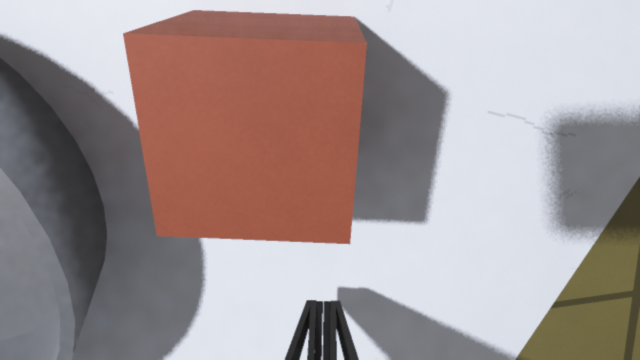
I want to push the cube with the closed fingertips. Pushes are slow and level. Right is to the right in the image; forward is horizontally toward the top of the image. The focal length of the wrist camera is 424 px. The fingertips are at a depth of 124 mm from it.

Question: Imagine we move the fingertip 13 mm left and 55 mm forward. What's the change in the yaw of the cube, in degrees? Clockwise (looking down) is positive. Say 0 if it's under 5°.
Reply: 0
